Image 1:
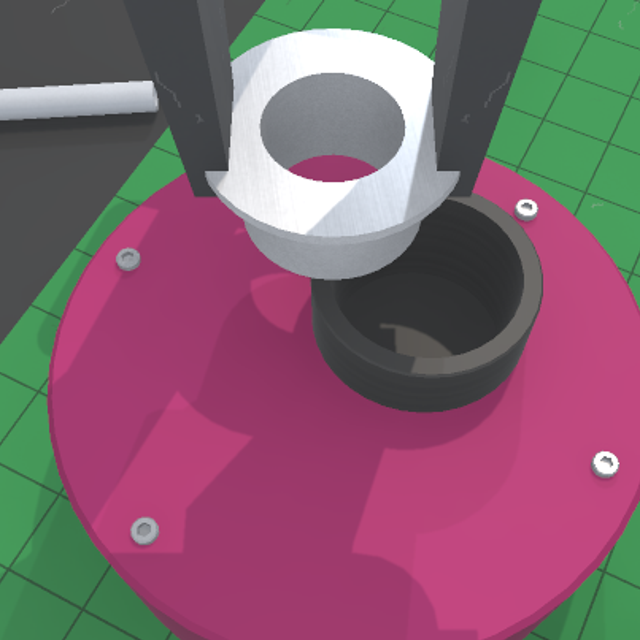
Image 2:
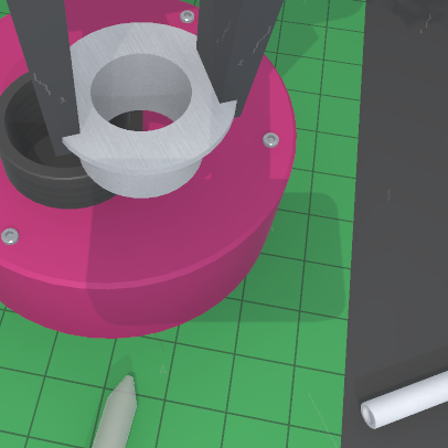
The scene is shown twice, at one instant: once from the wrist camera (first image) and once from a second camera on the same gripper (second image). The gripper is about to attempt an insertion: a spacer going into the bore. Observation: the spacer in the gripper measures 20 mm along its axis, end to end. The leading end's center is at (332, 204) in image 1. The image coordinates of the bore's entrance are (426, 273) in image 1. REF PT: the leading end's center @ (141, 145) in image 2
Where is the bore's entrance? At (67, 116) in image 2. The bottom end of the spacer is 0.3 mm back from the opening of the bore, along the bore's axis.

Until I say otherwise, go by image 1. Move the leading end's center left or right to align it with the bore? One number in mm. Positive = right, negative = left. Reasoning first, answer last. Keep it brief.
Leading end at (332, 204), bore at (426, 273)
Gap along the axis ≈ 0.3 mm
Pushed straight in, it lands at (332, 205)
Its miss has a component of 99.5 px left
Scale that way ≈ 5.69 px/mm
Offset = 99.5 / 5.69 = 17.5 mm
Answer: +17.5

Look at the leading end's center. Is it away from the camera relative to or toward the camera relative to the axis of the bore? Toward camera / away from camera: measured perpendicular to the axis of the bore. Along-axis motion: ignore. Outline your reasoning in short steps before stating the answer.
Image 1: leading end at (332, 204), bore at (426, 273)
Image 2: leading end at (141, 145), bore at (67, 116)
Let g be the gap along the axis, d the offset away from image 1's camera, and s the offset to the right in image 1
s ≈ -17.5 mm
In image 1 it looks 9.4 mm out along the axis: 0.57 g + 0.82 d + 0.08 s = 9.4
In image 2 it looks -9.6 mm out along the axis: 0.66 g - 0.75 d = -9.6
Solving: g = 0.2 mm, d = 13.0 mm
Answer: away
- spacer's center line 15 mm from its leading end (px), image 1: (332, 145)
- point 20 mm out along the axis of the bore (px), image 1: (439, 198)
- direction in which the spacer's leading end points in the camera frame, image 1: [0.00, 0.44, 0.90]
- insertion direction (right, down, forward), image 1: [0.00, 0.43, 0.90]
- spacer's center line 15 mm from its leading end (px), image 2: (141, 104)
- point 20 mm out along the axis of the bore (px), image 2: (57, 58)
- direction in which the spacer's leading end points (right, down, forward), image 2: [0.00, 0.43, 0.90]
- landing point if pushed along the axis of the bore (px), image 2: (141, 145)

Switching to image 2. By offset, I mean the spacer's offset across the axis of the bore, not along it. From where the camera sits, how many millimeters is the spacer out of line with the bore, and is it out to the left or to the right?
18.5 mm, to the right
